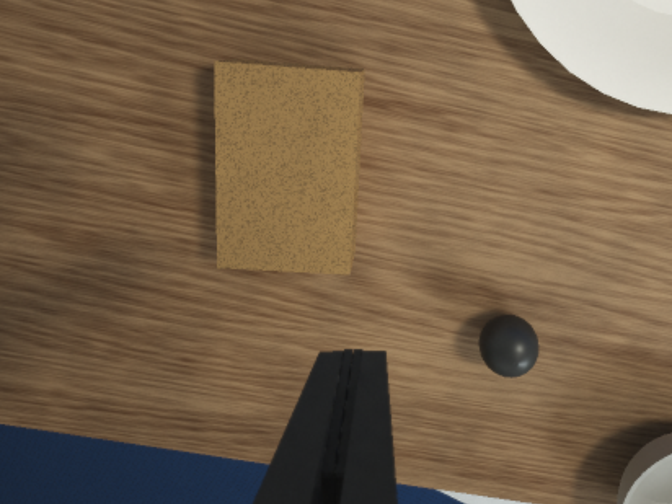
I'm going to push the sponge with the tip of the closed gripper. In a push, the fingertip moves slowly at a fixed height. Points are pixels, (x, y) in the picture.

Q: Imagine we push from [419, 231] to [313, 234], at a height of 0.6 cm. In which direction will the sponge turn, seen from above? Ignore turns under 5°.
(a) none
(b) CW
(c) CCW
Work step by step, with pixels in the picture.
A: In the picture, it goes mostly left.
The center of mass is at [292, 166]. Projected to the push's height, it's at [295, 162].
The push's line passes below the center of mass.
Pushing left, below the center of mass, turns it clockwise.
Answer: b
